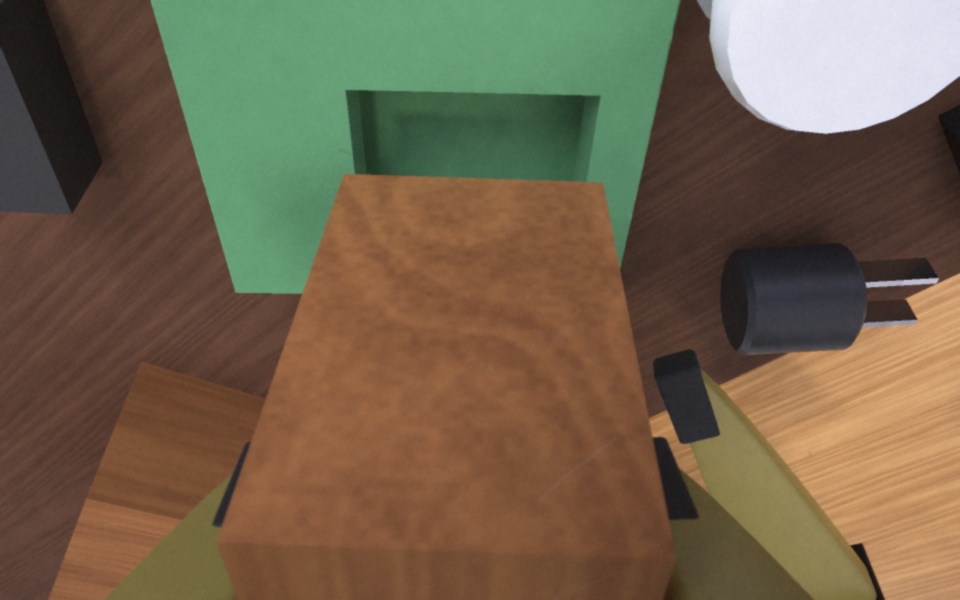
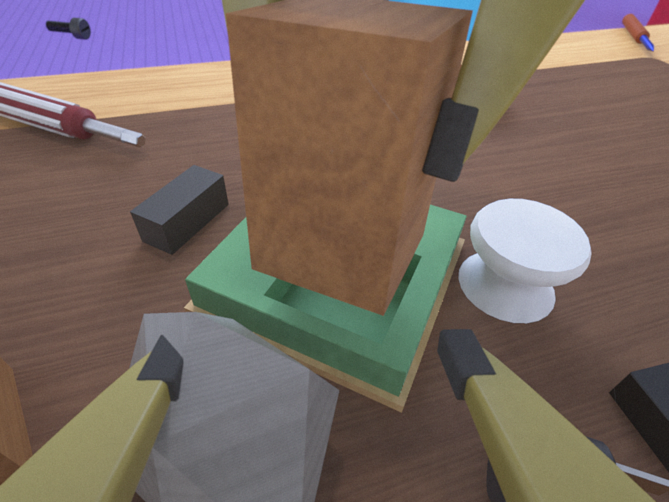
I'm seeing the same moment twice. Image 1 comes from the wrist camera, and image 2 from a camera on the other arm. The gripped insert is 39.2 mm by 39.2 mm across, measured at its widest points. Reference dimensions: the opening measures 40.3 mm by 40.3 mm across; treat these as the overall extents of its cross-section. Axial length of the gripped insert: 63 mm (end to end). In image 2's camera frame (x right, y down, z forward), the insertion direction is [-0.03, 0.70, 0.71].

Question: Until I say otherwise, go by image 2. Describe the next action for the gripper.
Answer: Swing the gripped insert's rear end 7 degrees towards the camera, pivoting on its tip. Move the gripped insert 1.8 mm right and 5.2 mm away from the camera. Then guide it straight in.
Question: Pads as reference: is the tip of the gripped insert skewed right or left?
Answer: right
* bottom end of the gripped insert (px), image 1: x=471, y=280
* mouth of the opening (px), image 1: x=471, y=194
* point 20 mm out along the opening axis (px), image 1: x=471, y=272
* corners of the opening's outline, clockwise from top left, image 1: x=345, y=89, x=600, y=95, x=570, y=278, x=365, y=275
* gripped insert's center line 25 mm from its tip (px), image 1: x=464, y=388
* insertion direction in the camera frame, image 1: [-0.01, -0.71, 0.70]
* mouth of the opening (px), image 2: x=346, y=274
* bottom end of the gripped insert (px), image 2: x=343, y=251
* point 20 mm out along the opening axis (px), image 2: x=350, y=230
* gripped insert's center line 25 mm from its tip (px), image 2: x=348, y=176
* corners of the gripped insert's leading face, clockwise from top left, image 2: x=313, y=204, x=423, y=235, x=383, y=316, x=251, y=269
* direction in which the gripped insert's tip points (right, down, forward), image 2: [-0.04, 0.78, 0.62]
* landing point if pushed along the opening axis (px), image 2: x=340, y=286
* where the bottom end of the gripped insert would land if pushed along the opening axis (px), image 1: x=471, y=218
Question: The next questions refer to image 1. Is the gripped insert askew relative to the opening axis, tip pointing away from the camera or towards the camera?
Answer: away
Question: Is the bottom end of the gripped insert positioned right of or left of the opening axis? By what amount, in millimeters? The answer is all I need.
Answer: 0.1 mm right
